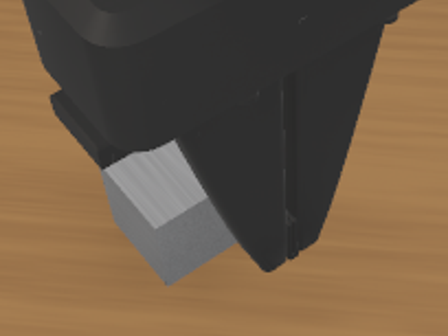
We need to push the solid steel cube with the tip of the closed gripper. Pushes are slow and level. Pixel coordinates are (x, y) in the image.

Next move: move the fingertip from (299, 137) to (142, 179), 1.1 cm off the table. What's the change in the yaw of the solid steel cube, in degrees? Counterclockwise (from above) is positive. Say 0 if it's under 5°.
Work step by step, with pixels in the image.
In the image, it goes mostly left.
The center of mass is at (176, 198). Projected to the push's height, it's at (178, 205).
The push's line passes above the center of mass.
Pushing left, above the center of mass, turns it counterclockwise.
Answer: 58
